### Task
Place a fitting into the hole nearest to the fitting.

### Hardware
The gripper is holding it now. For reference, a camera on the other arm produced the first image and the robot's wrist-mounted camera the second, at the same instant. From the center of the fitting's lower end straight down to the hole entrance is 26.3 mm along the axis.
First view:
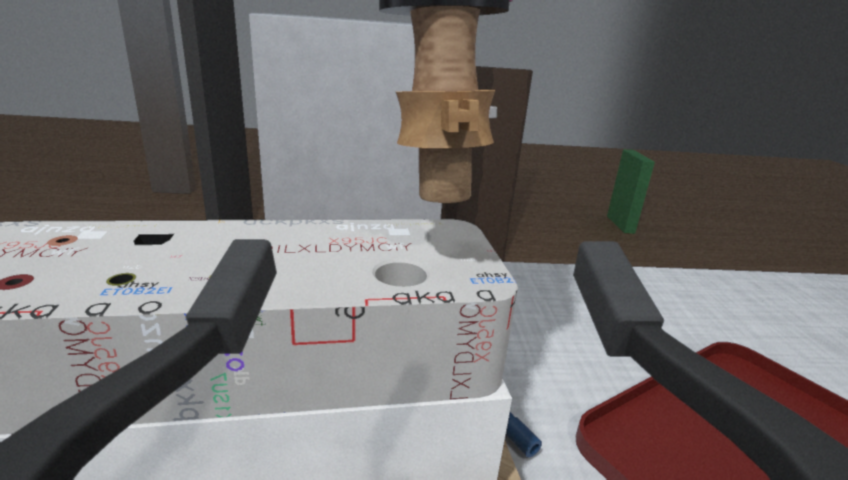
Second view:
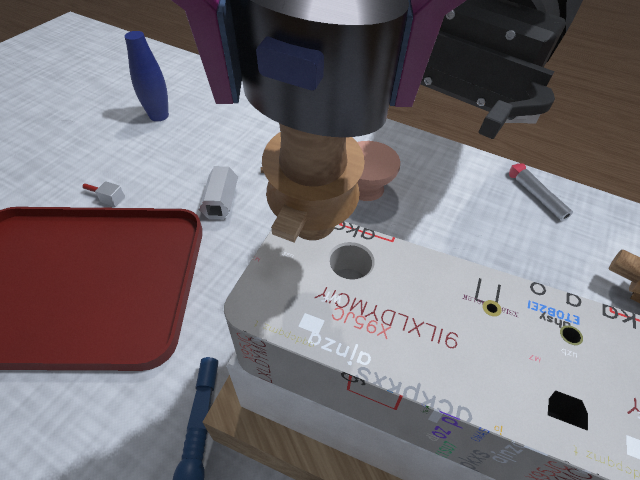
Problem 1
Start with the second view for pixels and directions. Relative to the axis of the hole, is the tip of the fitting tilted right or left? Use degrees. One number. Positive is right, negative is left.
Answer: -1
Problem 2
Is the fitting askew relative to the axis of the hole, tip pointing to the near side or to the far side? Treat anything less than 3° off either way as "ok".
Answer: Far side
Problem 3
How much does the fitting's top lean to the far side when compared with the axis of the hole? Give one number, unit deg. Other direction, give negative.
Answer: -8
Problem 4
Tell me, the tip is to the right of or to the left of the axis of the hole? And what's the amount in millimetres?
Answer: Left, 17.1 mm
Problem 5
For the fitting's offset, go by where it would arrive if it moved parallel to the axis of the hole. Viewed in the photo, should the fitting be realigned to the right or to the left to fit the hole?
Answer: Right
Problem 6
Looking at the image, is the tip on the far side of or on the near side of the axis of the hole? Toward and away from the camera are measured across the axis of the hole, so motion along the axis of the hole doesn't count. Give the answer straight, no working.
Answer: Near side
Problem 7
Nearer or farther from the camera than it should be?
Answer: nearer
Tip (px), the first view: x=445, y=197
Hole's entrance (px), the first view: x=401, y=272
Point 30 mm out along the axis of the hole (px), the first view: x=405, y=194
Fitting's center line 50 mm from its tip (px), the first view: x=444, y=47
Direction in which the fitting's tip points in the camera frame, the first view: [0.01, 0.95, 0.31]
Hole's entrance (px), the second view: x=351, y=260
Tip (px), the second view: x=312, y=221
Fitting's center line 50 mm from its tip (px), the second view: x=313, y=129
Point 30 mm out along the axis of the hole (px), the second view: x=356, y=214
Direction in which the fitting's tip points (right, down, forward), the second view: [-0.02, 0.53, 0.85]
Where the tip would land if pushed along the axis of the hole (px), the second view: x=312, y=261
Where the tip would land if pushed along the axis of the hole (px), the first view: x=439, y=261
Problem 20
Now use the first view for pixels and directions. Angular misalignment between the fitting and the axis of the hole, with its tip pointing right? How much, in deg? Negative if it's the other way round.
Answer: 5
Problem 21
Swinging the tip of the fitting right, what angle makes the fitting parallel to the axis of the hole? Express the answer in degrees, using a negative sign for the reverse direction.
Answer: -5
